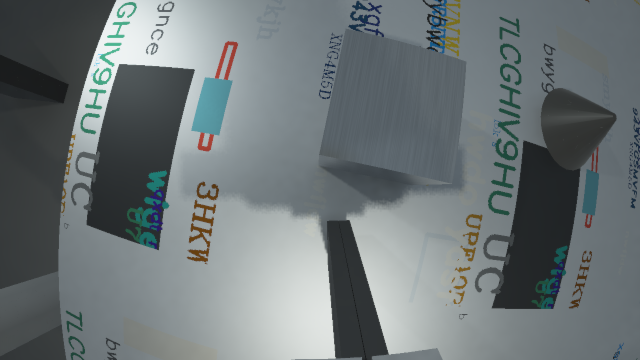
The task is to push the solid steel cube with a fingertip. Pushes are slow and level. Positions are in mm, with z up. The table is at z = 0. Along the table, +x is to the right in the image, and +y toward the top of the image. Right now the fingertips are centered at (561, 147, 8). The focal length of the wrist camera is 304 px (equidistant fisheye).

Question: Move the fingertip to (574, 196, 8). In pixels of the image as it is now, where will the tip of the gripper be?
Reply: (363, 139)

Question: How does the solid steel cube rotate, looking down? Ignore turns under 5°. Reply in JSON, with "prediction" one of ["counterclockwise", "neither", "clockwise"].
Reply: {"prediction": "clockwise"}

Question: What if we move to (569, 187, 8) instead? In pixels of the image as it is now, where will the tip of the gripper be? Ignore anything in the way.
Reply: (354, 157)
